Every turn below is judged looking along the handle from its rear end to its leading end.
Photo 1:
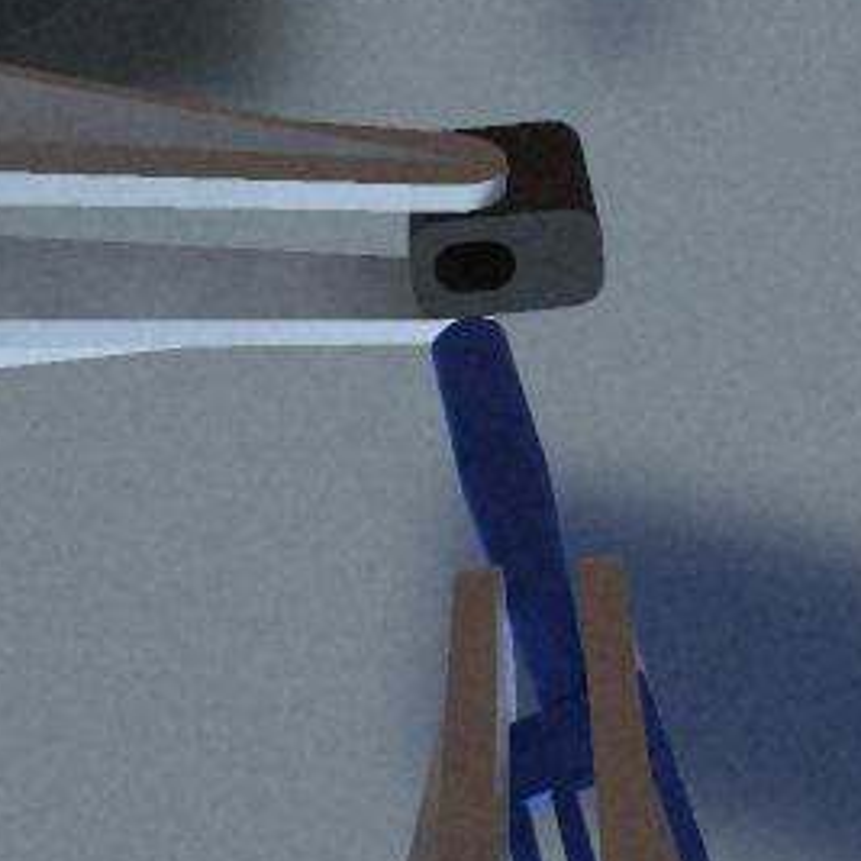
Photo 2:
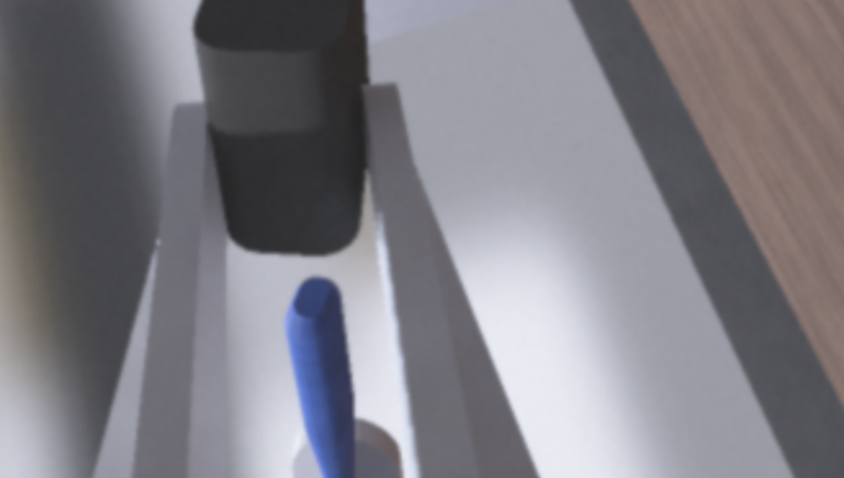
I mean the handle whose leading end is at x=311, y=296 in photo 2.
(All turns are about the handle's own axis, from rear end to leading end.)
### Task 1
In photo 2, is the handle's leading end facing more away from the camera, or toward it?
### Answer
toward
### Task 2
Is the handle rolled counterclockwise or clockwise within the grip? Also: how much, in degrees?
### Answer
counterclockwise, 14°
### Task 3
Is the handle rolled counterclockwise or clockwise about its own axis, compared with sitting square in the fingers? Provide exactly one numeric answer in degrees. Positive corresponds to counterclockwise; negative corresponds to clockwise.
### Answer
14
